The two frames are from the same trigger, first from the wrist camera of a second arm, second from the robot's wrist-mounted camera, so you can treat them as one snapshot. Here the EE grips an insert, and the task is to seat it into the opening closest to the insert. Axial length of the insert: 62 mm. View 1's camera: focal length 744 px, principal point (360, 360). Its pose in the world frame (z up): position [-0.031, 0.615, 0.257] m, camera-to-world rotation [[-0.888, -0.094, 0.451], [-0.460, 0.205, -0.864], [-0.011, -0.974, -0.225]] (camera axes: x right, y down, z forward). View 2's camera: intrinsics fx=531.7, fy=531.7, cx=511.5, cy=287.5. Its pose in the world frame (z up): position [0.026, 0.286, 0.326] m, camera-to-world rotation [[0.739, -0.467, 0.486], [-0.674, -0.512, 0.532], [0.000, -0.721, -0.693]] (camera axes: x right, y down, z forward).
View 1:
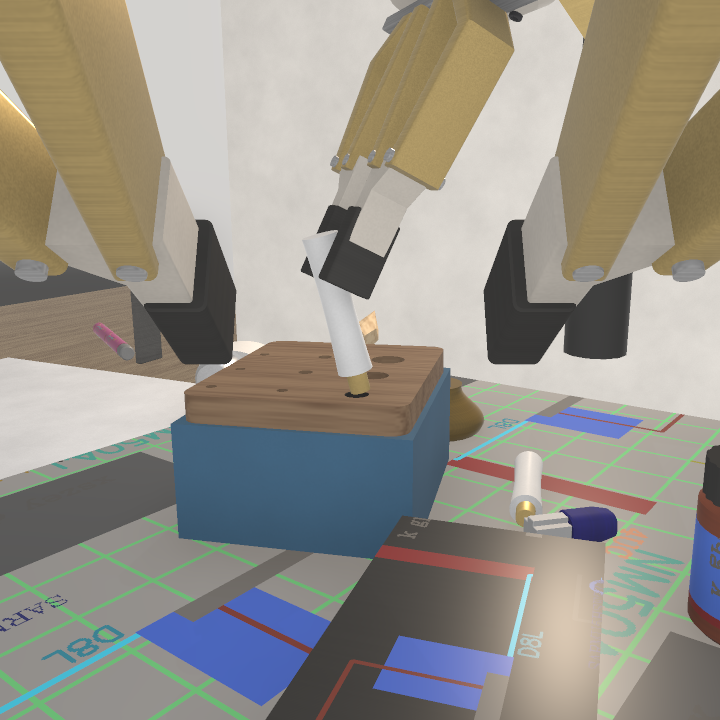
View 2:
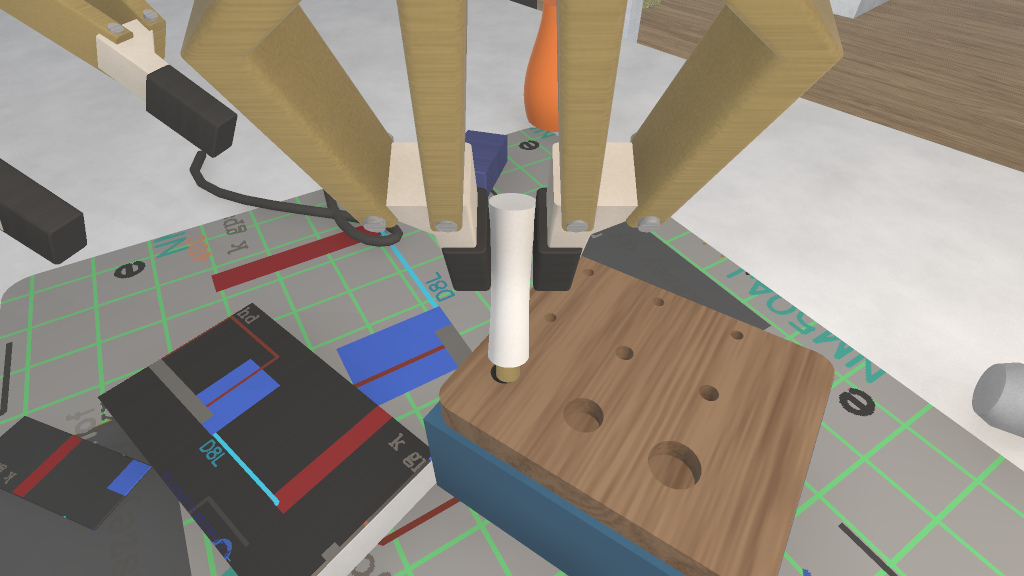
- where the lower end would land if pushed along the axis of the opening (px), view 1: (360, 393)
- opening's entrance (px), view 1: (356, 394)
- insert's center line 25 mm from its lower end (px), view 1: (344, 330)
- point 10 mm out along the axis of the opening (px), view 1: (356, 369)
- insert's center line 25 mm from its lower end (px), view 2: (509, 312)
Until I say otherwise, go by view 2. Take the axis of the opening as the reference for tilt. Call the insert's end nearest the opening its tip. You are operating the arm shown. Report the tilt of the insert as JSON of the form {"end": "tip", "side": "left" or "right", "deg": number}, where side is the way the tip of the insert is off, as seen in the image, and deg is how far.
{"end": "tip", "side": "left", "deg": 1.8}
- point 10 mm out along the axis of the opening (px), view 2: (504, 353)
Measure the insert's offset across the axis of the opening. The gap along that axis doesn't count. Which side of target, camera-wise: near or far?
Near.
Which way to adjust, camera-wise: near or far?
Far.
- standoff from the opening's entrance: 1.1 mm
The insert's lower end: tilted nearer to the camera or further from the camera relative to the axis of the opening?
nearer
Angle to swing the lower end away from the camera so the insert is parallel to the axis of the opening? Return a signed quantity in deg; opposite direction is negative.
+13.7
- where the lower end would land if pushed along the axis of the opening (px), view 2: (507, 376)
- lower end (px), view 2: (507, 374)
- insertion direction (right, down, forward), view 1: [0.01, 0.97, 0.23]
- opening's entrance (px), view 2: (504, 371)
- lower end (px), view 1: (360, 390)
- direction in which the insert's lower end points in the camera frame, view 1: [0.24, 0.93, 0.27]
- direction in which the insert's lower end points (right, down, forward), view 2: [-0.03, 0.86, 0.50]
